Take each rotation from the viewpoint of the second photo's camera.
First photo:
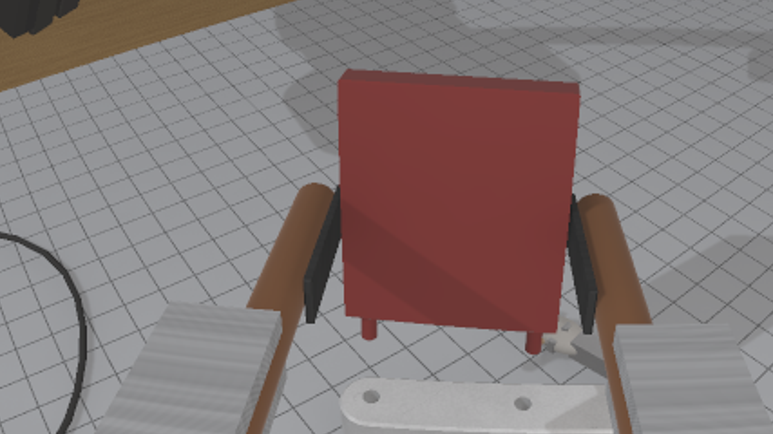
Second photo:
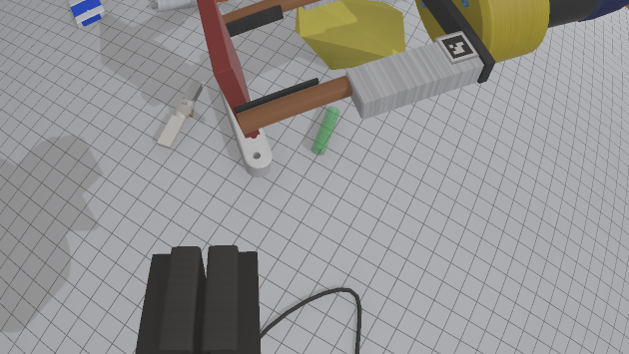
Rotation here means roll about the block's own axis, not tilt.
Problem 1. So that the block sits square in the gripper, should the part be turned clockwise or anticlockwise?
anticlockwise
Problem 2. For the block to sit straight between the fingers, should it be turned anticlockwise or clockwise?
anticlockwise
